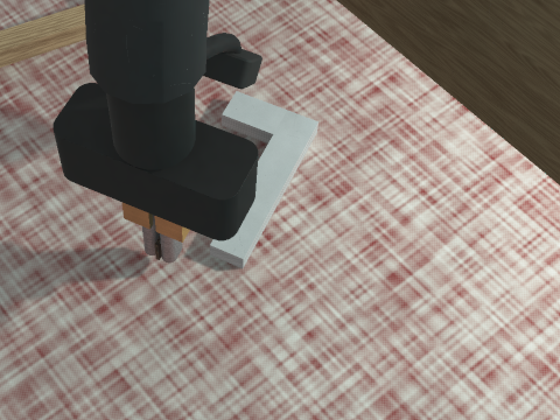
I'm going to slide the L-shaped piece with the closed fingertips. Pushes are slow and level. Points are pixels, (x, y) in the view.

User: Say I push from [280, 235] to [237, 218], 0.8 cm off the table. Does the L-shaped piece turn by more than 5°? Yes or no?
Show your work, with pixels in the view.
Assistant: In the view, it goes mostly left.
The center of mass is at [263, 169].
The push's line passes below the center of mass.
Pushing left, below the center of mass, turns it clockwise.
Answer: Yes
